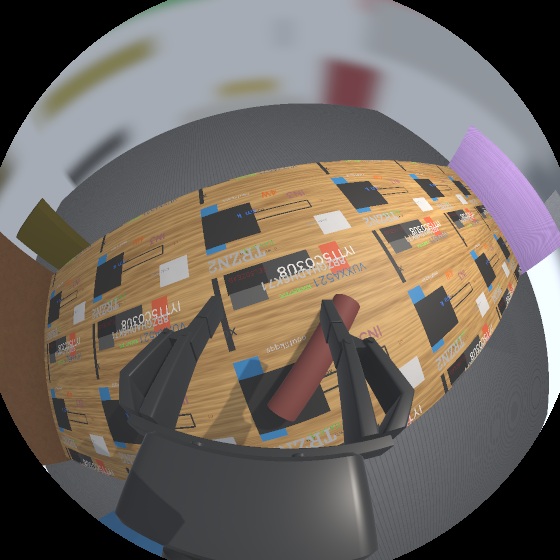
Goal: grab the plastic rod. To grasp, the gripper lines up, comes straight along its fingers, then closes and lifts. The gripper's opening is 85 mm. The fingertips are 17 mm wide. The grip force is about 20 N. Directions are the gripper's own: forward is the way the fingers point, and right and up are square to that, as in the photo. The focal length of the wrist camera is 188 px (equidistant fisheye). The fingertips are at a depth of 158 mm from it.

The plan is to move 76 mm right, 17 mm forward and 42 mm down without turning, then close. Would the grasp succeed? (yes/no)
no
